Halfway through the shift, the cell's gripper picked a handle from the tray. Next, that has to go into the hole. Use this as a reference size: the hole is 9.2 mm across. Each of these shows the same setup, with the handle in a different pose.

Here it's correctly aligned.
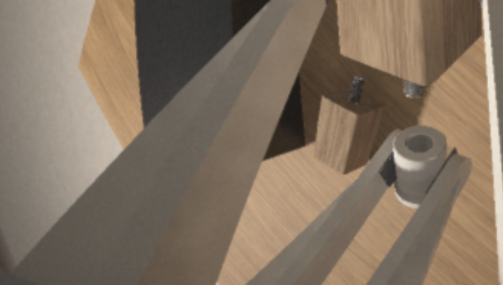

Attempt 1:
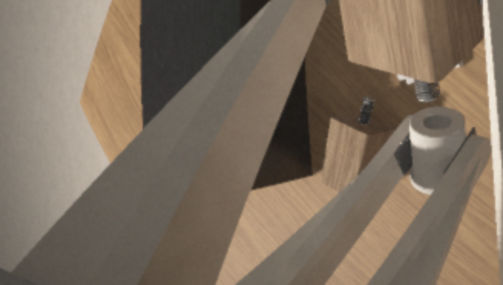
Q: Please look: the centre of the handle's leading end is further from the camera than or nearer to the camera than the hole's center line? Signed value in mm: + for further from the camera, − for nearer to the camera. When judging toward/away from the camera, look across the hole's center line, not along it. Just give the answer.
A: -3.0
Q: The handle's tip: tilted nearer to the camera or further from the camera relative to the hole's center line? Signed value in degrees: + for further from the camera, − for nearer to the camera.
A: 3.1
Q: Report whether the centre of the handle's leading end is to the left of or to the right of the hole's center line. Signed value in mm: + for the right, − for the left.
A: -2.3
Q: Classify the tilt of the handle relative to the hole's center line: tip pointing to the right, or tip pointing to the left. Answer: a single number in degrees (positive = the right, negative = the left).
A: 4.7
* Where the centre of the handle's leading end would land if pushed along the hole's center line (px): [430, 126]

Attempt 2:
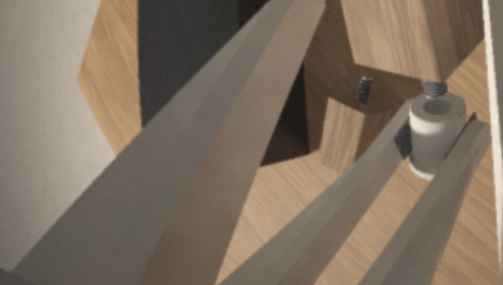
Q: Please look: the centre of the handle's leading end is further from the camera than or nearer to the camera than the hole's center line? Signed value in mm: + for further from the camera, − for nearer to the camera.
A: -1.8
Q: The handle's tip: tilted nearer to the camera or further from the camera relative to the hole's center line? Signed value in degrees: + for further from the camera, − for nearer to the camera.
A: 2.2
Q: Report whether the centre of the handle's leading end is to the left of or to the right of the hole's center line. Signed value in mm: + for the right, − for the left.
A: -0.3
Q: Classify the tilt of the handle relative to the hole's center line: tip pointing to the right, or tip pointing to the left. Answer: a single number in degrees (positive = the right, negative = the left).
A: 8.3
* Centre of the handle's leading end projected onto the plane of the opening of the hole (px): [436, 108]

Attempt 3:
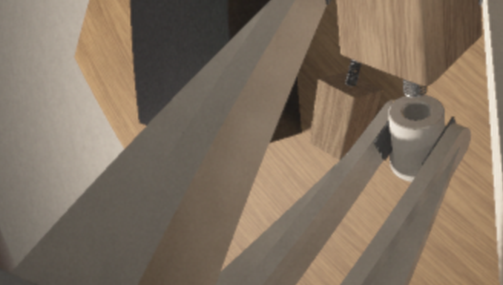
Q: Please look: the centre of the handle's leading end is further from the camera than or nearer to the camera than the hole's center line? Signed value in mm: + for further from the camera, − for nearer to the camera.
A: -0.2
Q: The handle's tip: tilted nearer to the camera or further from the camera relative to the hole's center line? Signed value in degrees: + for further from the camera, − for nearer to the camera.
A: 0.0
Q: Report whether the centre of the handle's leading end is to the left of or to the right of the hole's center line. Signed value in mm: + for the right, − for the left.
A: 0.3
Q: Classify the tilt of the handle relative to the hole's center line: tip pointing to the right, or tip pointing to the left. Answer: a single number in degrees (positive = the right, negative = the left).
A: 0.0
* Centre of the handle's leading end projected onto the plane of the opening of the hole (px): [417, 110]

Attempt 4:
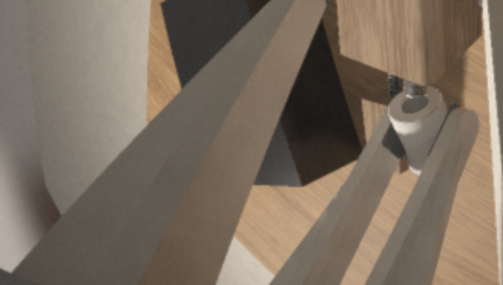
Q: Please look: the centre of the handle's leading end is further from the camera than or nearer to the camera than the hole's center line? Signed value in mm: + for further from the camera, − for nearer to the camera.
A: 0.7
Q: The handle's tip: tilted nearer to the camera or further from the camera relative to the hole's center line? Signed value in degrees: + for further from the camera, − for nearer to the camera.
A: 5.2
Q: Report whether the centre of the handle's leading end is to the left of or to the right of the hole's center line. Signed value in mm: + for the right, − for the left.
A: 2.0
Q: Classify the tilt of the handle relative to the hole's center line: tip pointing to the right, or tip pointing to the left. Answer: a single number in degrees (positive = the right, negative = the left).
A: -14.5
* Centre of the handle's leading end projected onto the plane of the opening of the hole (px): [419, 99]

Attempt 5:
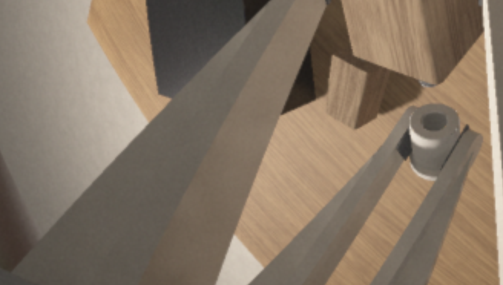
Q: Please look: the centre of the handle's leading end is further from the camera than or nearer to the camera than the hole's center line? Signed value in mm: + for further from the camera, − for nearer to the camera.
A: -4.2
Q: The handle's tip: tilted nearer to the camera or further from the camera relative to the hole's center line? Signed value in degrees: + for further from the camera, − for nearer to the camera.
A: -0.7
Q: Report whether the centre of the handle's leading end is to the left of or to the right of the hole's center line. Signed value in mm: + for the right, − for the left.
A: -0.2
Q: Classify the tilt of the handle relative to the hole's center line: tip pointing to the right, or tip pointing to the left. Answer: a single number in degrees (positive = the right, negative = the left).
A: 5.5
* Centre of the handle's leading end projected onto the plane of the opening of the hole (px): [434, 129]

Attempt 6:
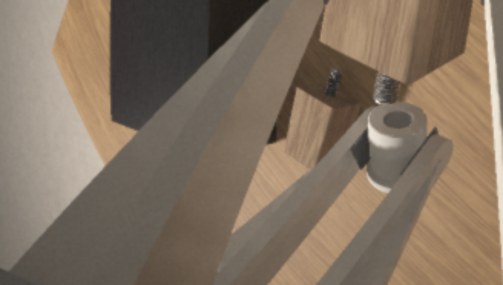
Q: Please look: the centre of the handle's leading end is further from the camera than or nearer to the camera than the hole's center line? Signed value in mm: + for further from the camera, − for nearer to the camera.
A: 1.0
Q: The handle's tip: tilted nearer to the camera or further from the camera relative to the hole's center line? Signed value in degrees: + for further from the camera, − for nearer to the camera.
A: -5.5
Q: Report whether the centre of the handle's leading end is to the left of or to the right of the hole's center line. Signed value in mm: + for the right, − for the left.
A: -3.7
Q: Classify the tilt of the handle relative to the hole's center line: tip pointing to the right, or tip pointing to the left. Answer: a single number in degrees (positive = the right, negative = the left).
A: -8.9
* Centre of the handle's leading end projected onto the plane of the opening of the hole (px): [385, 116]

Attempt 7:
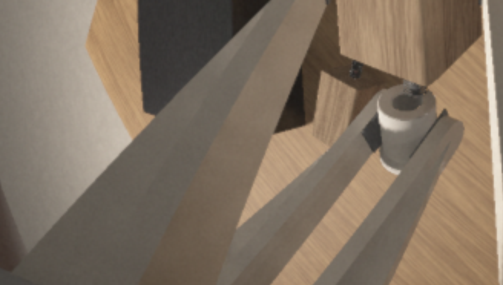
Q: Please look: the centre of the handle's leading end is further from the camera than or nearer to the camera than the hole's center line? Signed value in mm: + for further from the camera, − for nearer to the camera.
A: 4.3
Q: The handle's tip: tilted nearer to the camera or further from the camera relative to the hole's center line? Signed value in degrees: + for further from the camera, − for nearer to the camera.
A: 0.0
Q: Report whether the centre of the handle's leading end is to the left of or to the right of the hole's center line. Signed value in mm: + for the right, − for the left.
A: 3.2
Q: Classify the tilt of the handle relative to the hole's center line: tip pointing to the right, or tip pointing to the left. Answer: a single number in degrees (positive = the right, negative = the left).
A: -0.1
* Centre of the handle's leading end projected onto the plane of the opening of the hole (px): [415, 92]
